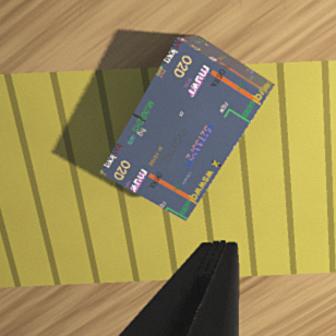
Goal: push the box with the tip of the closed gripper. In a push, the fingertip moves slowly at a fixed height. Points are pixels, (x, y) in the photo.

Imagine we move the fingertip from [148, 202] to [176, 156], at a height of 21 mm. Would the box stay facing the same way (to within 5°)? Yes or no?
Yes
